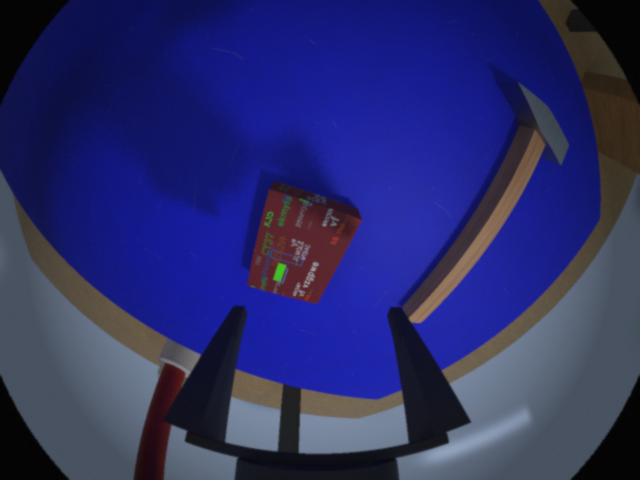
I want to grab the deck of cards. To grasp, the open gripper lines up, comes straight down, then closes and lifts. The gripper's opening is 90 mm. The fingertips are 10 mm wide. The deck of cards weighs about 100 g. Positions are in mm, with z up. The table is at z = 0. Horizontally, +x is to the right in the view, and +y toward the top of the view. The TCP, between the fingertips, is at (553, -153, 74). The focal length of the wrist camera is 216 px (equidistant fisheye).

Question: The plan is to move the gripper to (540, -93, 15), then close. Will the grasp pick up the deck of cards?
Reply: No.
